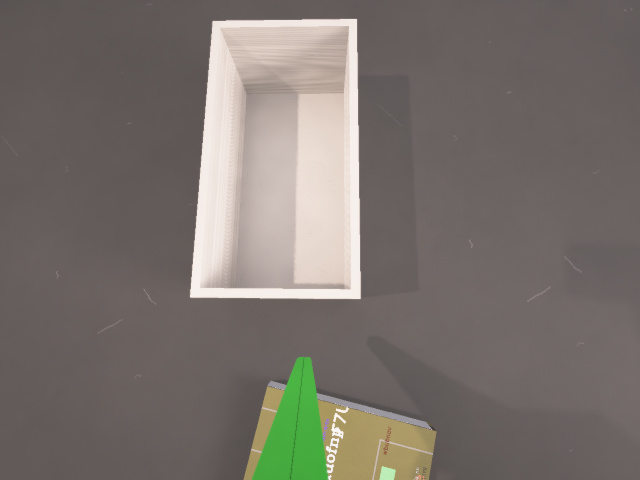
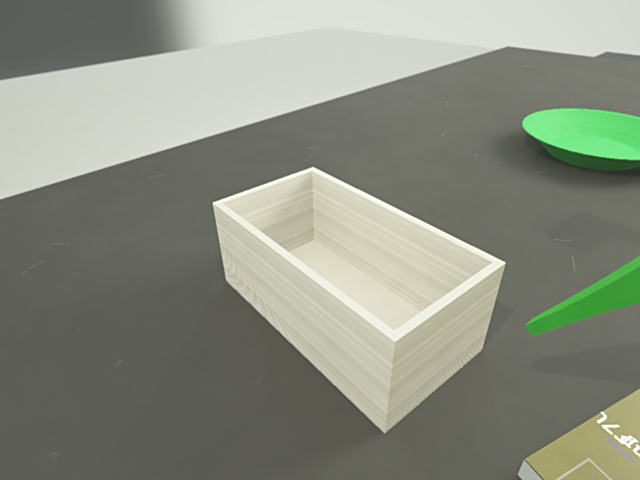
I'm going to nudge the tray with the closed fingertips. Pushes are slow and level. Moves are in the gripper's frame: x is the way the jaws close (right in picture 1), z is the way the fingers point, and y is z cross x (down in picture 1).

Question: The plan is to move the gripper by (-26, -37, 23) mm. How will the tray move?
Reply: It slides, and turns clockwise by about 10° (seen from above).

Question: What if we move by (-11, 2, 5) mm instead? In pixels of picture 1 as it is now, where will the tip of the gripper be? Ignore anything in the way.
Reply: (279, 356)

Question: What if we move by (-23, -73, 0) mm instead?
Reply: (236, 195)

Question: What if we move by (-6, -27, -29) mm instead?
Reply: (277, 356)
